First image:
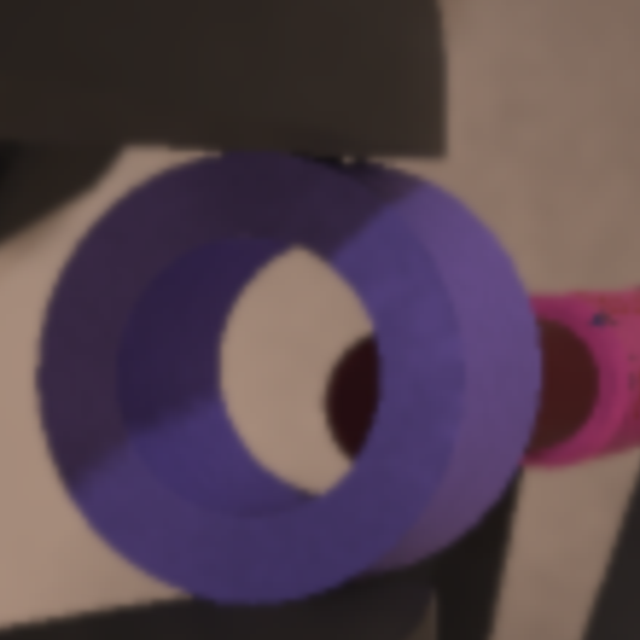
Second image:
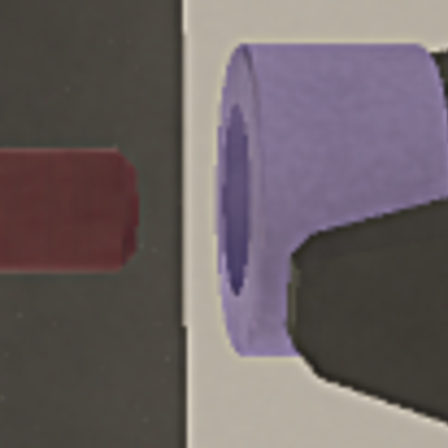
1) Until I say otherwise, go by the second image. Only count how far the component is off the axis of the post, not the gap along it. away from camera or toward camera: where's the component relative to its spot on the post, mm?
away from camera, 1.9 mm

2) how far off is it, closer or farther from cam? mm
farther, 1.9 mm

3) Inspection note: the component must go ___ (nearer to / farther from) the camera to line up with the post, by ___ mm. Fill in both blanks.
Nearer to, 1.9 mm

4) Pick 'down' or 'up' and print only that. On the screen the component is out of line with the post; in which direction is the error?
up
